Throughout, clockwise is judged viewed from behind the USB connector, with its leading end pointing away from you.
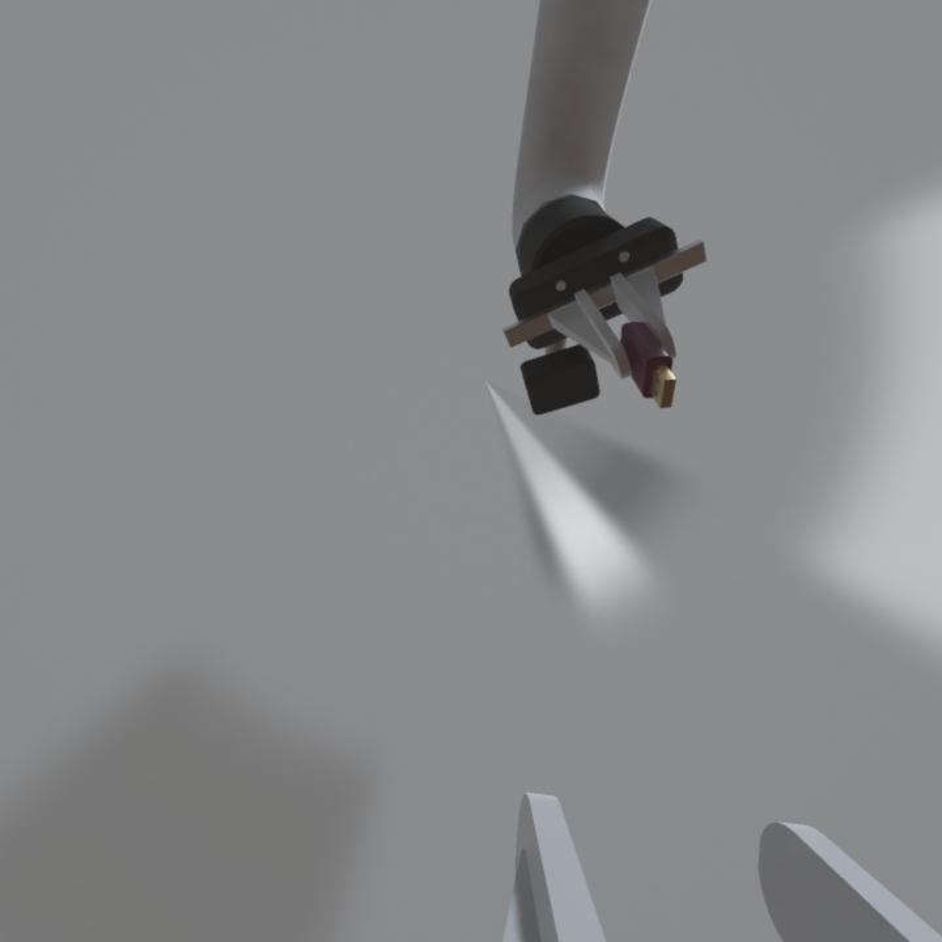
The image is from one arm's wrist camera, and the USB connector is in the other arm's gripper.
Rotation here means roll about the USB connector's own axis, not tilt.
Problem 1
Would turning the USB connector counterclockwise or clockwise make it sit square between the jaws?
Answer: clockwise
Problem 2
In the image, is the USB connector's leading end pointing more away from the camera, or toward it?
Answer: toward
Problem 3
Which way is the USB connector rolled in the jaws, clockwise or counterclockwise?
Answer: counterclockwise
